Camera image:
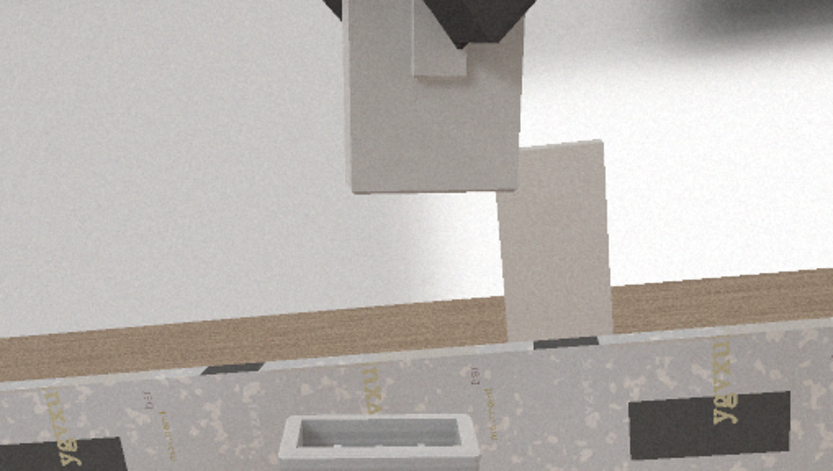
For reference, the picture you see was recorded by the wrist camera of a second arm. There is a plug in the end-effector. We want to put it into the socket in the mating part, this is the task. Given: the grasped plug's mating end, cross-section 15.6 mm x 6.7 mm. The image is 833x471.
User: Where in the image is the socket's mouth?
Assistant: [379, 432]
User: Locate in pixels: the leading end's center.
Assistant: [429, 188]
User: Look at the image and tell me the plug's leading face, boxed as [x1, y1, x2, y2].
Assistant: [345, 182, 517, 195]
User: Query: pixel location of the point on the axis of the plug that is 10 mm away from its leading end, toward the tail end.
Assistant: [430, 78]
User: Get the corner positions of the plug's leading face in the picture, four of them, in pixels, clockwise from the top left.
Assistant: [345, 184], [500, 182], [517, 192], [351, 195]
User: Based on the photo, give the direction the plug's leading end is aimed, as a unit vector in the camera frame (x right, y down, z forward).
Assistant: [-0.01, 0.94, 0.34]
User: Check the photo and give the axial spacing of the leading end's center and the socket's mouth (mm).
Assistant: 23.5 mm
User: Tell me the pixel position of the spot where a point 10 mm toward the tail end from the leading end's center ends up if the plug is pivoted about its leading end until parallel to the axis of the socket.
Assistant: [430, 78]
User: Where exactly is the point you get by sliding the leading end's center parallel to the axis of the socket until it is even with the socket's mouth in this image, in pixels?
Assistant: [427, 415]
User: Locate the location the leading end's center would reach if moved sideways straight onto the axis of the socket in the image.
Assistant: [377, 195]
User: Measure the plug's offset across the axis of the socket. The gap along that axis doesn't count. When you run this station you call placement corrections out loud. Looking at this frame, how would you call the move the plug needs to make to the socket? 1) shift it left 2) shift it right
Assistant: 1
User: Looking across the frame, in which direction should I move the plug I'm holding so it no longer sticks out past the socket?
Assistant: To the left.
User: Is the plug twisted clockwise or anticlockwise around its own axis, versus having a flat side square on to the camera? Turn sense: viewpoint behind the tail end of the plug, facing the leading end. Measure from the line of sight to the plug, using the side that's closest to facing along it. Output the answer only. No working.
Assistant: Anticlockwise
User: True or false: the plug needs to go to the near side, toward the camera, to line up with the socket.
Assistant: True
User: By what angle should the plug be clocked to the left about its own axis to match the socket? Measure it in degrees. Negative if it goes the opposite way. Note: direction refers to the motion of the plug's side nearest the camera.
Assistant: +6.6
